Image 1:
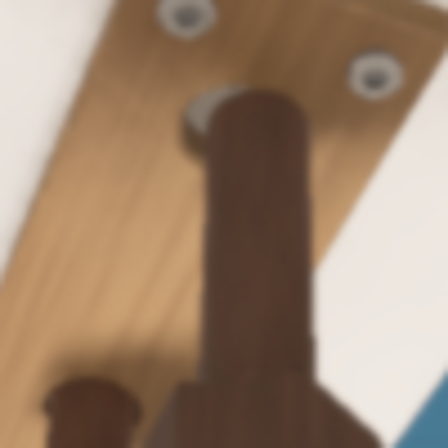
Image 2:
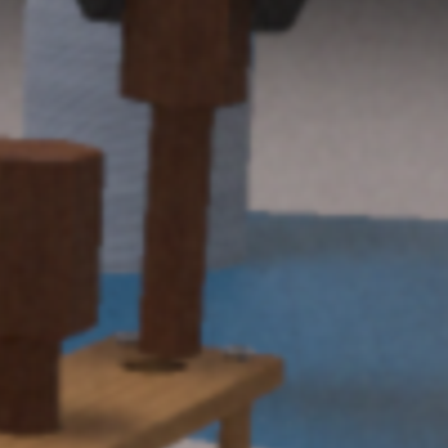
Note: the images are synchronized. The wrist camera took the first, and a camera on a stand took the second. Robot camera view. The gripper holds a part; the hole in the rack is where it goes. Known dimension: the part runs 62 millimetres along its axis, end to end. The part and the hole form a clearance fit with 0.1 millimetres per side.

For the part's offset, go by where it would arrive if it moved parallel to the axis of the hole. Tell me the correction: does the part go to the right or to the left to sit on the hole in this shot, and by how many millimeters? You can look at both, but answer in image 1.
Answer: To the left, 2 millimeters
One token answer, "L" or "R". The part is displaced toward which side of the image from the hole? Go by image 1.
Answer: R
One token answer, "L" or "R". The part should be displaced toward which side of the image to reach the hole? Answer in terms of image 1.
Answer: L
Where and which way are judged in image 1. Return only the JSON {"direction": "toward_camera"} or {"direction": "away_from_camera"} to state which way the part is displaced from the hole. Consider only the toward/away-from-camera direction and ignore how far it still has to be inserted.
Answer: {"direction": "toward_camera"}
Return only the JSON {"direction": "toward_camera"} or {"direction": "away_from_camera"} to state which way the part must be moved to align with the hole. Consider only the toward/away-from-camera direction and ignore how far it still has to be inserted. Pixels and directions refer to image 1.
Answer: {"direction": "away_from_camera"}
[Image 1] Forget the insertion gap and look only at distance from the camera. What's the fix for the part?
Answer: Move it away from the camera.
